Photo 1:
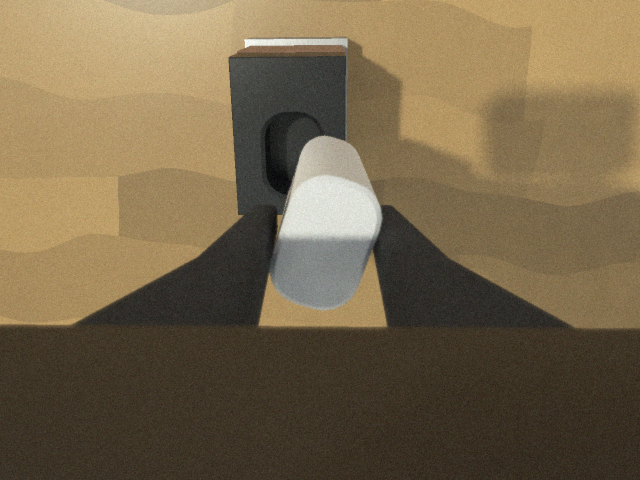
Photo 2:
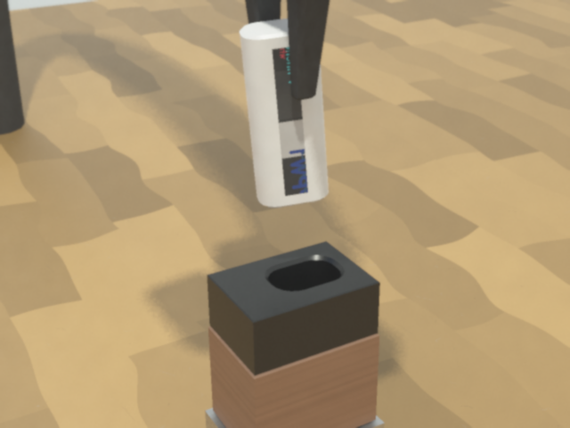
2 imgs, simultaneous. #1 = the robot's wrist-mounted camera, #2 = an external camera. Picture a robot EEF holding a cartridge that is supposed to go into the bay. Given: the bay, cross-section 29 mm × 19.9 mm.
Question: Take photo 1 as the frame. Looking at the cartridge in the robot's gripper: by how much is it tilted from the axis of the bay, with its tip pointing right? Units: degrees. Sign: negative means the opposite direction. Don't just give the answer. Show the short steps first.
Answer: Tip at (323, 181)
50 mm back along its center line: (324, 223)
If it were straight, that would be at (323, 239)
The difference has a component of 1.0 px right
At about 4.37 px/mm, that's 1.0 / 4.37 = 0.2 mm
Its tail end leans asin(0.2 / 50) = 0° that way
Answer: 0
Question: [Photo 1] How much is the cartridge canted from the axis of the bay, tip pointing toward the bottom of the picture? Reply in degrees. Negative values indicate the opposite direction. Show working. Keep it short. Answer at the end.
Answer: Tip at (323, 181)
50 mm back along its center line: (324, 223)
If it were straight, that would be at (323, 239)
The difference has a component of 15.8 px toward the top of the picture
At about 4.1 px/mm, that's 15.8 / 4.1 = 3.9 mm
Its tail end leans asin(3.9 / 50) = 4° that way, so its tip points toward the bottom of the picture
Answer: 4
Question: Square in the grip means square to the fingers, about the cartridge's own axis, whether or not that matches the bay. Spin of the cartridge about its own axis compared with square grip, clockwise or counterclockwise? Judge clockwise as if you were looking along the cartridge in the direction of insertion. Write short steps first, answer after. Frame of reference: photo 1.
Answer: Across its tip, its midline runs from (298, 173) to (348, 189)
Square in the fingers, that would run from (297, 181) to (350, 181)
So it's rolled about 18° clockwise
Answer: Clockwise
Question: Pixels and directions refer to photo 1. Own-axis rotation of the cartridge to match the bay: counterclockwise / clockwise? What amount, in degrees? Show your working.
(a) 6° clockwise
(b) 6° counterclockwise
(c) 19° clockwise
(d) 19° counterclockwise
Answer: Across its tip, its midline runs from (298, 173) to (348, 189)
Matched to the bay, that would run from (297, 181) to (350, 181)
So it's rolled about 19° clockwise
Answer: d
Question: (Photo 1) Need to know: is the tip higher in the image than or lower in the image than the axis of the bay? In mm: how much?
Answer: 1.0 mm lower
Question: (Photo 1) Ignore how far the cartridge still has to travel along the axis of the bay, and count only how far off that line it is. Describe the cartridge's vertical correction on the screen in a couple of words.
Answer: Move it up
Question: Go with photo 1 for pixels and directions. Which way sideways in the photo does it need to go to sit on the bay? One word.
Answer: left
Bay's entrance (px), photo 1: (292, 156)
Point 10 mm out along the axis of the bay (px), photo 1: (291, 163)
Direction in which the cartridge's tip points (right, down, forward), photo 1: [0.00, -0.29, 0.96]
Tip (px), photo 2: (292, 195)
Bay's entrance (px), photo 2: (304, 272)
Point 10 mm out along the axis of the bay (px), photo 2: (304, 250)
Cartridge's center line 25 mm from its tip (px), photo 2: (287, 137)
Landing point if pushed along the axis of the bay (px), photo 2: (293, 260)
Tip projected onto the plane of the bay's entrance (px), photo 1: (323, 159)
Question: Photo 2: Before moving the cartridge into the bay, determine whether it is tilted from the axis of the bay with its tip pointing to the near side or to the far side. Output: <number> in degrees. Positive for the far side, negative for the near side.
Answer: 2
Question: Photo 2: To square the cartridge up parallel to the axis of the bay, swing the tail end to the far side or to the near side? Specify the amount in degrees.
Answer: 2° to the far side
